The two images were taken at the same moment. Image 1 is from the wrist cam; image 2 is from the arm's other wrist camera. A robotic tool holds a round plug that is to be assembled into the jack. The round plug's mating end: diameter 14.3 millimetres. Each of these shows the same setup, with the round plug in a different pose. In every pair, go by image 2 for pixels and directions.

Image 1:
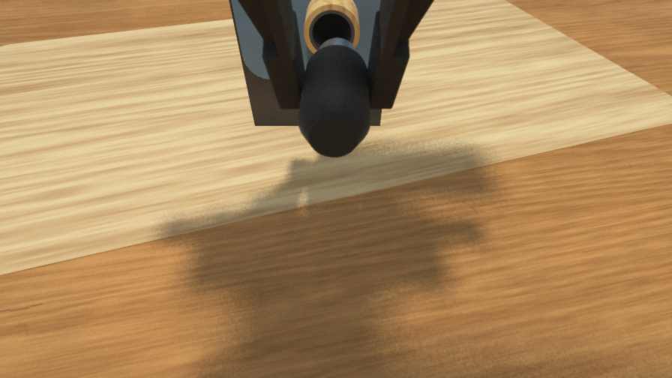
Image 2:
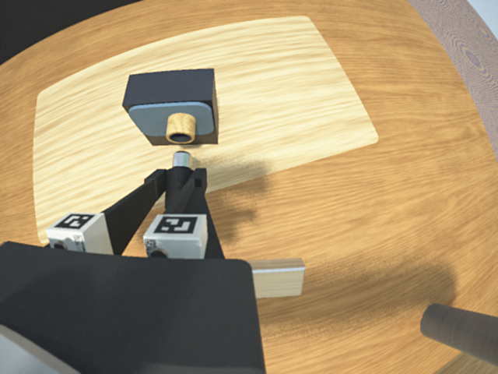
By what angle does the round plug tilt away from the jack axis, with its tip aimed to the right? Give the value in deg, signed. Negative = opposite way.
1.2
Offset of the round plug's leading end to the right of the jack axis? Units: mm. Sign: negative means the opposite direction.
3
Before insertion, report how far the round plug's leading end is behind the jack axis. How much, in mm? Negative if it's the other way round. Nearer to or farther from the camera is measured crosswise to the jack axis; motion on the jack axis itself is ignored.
2

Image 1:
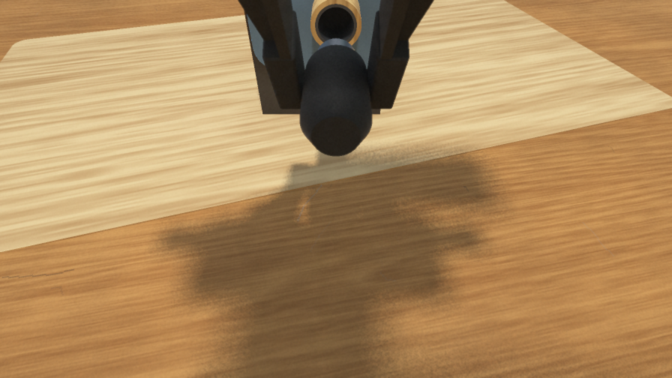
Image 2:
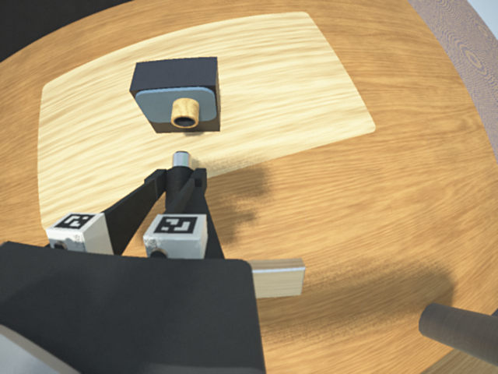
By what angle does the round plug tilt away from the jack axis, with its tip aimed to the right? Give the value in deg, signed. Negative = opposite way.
0.0
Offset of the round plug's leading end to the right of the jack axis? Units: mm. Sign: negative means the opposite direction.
0
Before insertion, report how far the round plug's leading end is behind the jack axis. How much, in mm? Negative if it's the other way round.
0

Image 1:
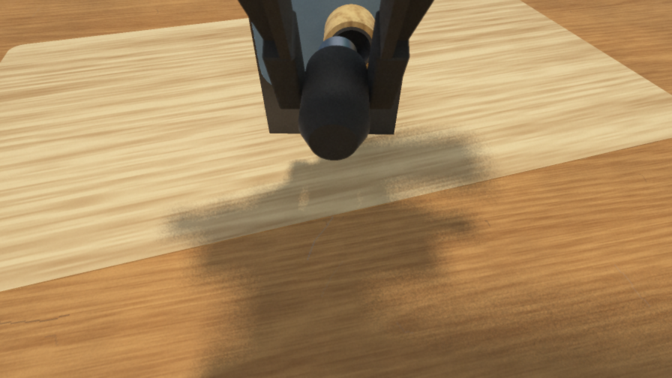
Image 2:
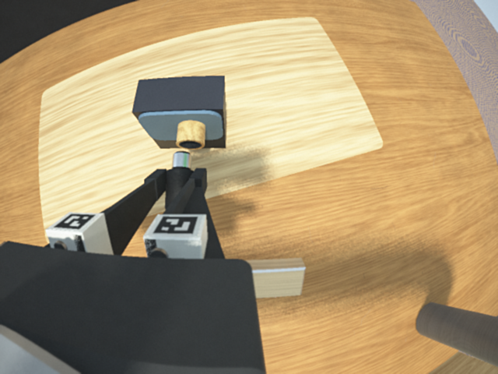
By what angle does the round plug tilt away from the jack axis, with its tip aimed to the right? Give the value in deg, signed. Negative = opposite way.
0.4
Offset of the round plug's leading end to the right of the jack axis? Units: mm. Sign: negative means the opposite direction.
-5
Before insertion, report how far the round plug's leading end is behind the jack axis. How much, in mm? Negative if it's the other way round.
-1

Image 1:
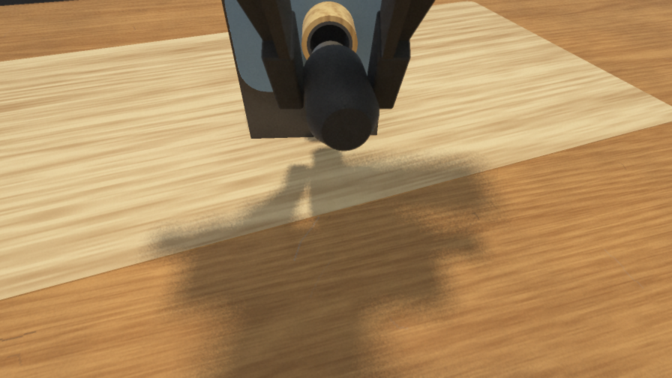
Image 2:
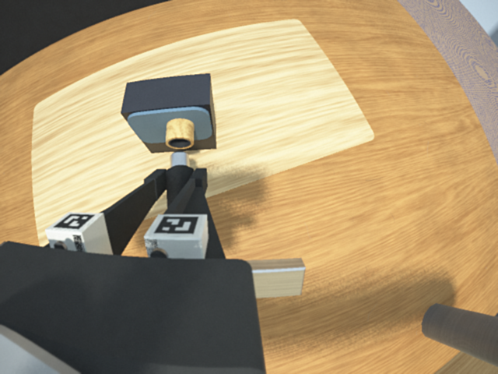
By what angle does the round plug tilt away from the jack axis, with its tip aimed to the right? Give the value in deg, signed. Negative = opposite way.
-3.1
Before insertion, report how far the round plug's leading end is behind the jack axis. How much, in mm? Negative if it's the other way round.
2
